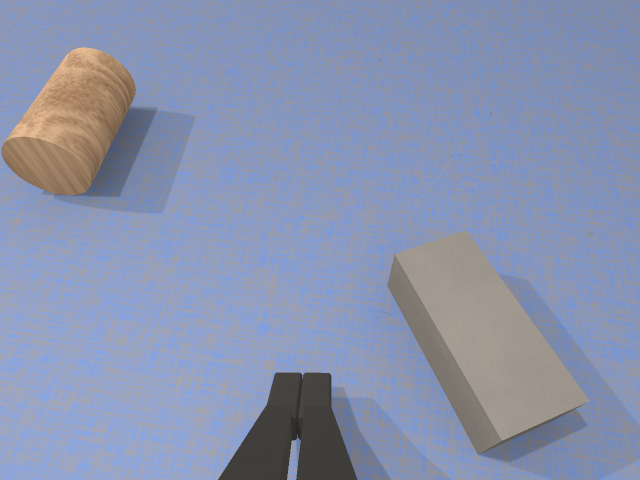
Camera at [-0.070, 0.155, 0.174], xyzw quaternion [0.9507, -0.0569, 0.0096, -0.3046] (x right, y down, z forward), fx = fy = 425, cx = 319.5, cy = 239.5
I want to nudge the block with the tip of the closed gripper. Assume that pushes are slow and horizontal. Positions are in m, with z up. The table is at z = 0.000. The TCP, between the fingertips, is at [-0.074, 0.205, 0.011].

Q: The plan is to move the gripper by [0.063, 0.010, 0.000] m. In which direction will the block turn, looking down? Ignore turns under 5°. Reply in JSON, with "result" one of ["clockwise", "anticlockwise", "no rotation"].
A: {"result": "no rotation"}

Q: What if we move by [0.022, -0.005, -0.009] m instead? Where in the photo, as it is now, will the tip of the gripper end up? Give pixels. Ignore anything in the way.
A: [361, 396]

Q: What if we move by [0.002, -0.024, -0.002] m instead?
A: [316, 452]

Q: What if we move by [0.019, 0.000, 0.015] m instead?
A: [353, 363]

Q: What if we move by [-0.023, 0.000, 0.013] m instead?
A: [235, 379]

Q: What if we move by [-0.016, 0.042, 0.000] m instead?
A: [256, 290]
